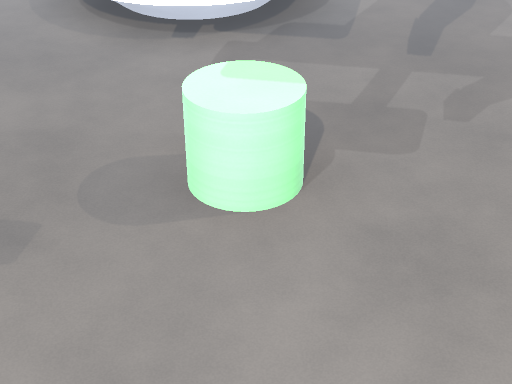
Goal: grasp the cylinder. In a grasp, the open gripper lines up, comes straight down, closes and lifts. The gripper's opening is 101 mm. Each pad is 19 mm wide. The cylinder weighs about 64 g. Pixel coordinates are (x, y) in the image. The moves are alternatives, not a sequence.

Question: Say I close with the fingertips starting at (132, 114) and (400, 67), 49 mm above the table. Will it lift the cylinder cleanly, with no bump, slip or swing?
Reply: No

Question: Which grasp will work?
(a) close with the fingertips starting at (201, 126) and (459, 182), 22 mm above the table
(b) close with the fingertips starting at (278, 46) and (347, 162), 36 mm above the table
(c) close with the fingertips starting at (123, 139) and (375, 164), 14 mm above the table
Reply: (c)

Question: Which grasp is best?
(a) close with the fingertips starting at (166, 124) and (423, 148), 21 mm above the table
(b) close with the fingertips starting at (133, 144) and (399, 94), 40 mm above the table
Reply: (a)
